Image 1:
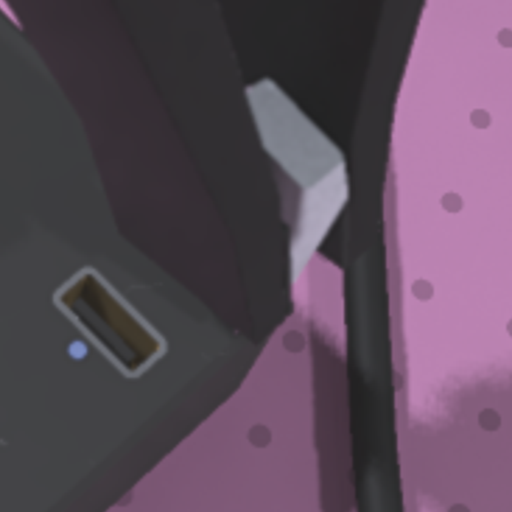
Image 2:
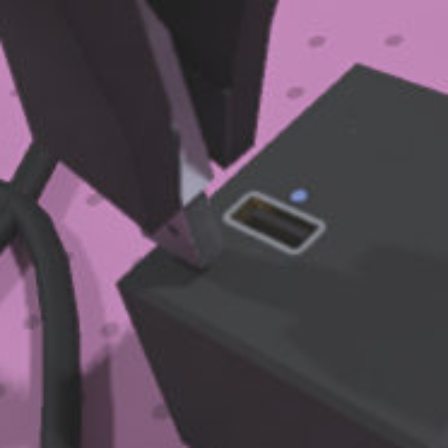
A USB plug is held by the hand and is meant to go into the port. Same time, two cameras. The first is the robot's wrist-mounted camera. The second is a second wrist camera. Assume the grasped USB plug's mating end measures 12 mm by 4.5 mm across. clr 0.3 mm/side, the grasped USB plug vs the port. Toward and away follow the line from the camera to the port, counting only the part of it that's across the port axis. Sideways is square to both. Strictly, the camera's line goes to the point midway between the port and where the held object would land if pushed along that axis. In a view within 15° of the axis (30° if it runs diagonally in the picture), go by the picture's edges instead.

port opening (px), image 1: (110, 322)
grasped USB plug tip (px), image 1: (212, 288)
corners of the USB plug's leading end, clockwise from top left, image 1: (164, 263), (191, 240), (261, 313), (233, 336)
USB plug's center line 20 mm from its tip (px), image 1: (245, 220)
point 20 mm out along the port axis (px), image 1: (130, 258)
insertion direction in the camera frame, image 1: [-0.15, 0.28, 0.95]
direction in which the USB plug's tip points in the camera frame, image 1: [-0.15, 0.28, 0.95]
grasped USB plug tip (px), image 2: (182, 242)
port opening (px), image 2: (273, 222)
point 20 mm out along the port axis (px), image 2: (240, 107)
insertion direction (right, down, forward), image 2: [0.30, 0.67, 0.68]
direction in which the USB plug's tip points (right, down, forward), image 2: [0.30, 0.67, 0.68]
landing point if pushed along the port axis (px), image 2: (188, 258)
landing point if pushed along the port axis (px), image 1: (208, 297)

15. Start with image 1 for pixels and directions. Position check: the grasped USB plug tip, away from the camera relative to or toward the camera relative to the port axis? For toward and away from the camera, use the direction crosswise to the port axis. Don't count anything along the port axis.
away

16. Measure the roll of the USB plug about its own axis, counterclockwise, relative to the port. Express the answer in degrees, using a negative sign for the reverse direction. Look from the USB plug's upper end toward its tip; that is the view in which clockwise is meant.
-2

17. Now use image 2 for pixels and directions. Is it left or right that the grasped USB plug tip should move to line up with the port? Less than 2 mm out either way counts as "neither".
right

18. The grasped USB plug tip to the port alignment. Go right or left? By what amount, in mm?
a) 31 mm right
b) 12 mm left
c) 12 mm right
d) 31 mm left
c
